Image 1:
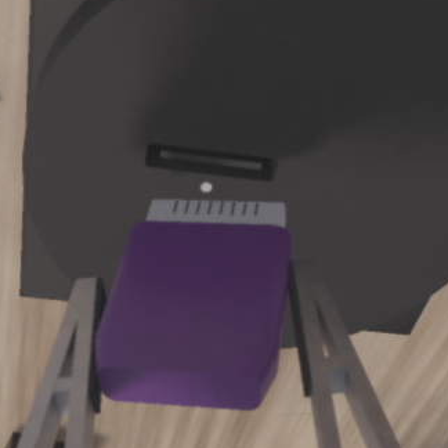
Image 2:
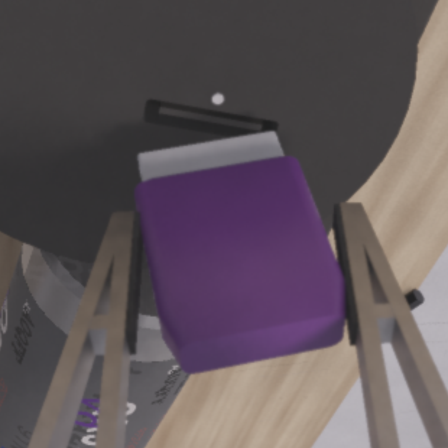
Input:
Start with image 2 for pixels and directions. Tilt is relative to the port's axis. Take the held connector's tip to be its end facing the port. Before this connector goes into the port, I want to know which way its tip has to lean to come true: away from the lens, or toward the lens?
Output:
Away from the lens
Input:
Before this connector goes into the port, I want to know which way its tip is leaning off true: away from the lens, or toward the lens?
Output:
Toward the lens
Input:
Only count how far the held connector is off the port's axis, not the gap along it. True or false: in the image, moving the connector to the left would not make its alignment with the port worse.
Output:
False
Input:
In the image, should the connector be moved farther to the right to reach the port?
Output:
Yes
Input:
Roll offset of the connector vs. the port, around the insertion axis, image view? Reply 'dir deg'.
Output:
ccw 16
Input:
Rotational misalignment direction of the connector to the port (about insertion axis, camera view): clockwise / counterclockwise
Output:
counterclockwise
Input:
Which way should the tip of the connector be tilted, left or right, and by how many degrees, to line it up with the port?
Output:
Right, 11 degrees
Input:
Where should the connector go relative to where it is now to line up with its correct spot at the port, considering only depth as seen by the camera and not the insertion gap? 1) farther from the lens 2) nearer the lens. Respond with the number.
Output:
1
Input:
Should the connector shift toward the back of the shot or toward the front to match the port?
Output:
Toward the back
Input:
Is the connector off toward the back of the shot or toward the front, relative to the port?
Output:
Toward the front
